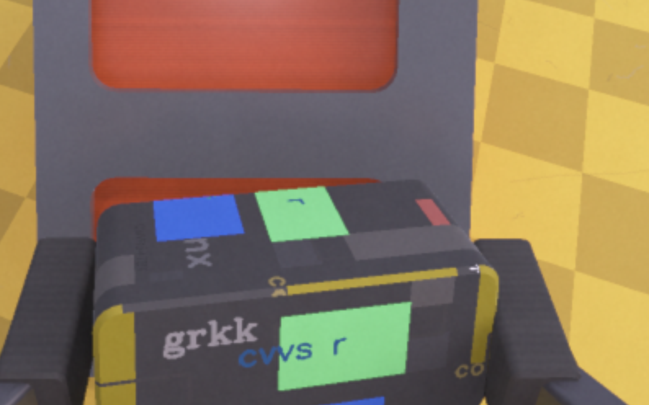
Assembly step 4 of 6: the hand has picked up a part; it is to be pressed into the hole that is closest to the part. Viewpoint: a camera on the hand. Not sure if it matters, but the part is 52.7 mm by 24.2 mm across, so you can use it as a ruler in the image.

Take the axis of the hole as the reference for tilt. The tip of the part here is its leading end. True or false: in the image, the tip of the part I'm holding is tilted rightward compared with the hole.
False

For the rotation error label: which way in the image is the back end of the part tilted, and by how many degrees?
Right, 11°

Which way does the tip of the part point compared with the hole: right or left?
Left

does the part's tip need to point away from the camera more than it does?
yes

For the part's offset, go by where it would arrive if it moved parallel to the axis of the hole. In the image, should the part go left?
Yes

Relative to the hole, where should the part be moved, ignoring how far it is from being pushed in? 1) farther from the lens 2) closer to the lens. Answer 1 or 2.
1

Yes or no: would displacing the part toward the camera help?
No
